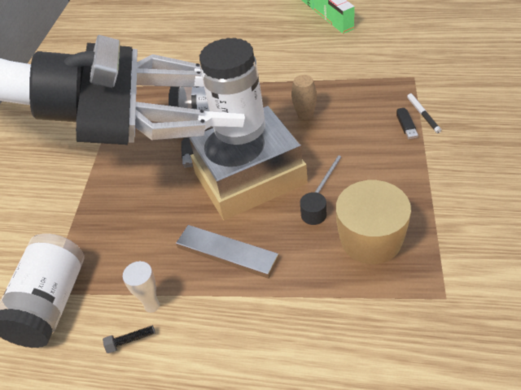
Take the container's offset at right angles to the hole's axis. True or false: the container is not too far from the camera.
False

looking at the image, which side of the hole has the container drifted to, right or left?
right

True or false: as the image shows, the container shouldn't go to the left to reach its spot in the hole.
False
